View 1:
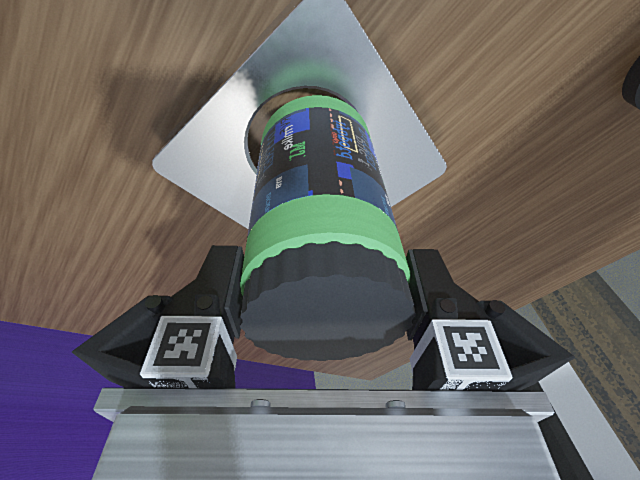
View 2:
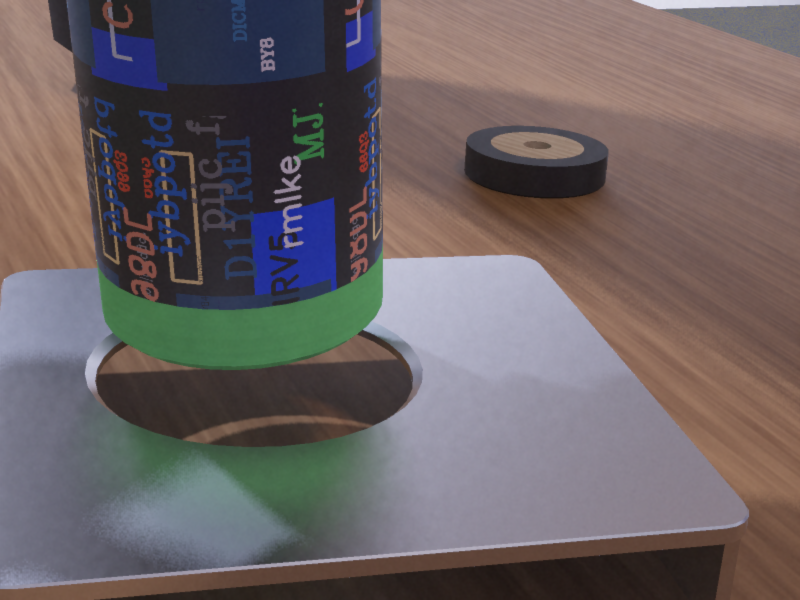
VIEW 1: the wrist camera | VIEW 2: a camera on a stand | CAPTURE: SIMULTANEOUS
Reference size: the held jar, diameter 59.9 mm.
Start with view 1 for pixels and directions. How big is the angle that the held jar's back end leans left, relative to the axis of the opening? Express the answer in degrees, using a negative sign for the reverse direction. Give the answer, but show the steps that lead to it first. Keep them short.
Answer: Leading end at [316, 147]
50 mm back along its center line: [320, 207]
If it were straight, that would be at [330, 208]
The difference has a component of 9.6 px left
At about 2.21 px/mm, that's 9.6 / 2.21 = 4.3 mm
Its back end leans asin(4.3 / 50) = 5° that way, so its leading end points right
So: 5
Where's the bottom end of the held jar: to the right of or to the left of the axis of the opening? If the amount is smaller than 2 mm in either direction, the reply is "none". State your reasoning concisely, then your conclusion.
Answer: Leading end at [316, 147], opening at [305, 147]
Gap along the axis ≈ 10.8 mm
Pushed straight in, it lands at [313, 137]
Its miss has a component of 9.8 px right
Scale that way ≈ 1.71 px/mm
Offset = 9.8 / 1.71 = 5.7 mm
So: Right
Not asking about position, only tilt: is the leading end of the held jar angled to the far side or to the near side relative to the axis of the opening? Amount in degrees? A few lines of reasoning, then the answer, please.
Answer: If it were straight, the held jar would be seen about 33° from end-on
It's seen about 31° from end-on
Its back end leans 33 - 31 = 2° to the near side, so its leading end points to the far side
So: 2° to the far side
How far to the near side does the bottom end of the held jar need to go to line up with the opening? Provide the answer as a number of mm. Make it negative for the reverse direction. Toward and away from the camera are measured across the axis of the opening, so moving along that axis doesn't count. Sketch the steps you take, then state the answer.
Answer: View 1: leading end at [316, 147], opening at [305, 147]
View 2: leading end at [244, 305], opening at [256, 365]
Let g be the gap along the axis, d the offset away from view 1's camera, and s the offset to the right in view 1
s ≈ 5.7 mm
In view 1 it looks 1.3 mm out along the axis: 0.54 g + 0.84 d - 0.02 s = 1.3
In view 2 it looks 12.9 mm out along the axis: 0.9 g - 0.17 d + 0.4 s = 12.9
Solving: g = 10.8 mm, d = -5.3 mm
So: -5.3
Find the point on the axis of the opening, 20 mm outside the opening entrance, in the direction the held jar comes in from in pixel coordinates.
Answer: [309, 167]
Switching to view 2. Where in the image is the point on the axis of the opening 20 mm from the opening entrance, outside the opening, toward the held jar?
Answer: [257, 278]
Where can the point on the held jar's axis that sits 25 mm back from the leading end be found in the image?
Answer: [238, 198]
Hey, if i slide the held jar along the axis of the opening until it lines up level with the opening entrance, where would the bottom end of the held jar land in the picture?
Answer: [244, 350]
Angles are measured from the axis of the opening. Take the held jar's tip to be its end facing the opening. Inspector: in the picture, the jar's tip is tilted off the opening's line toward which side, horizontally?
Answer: Right
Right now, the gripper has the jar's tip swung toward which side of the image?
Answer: Right
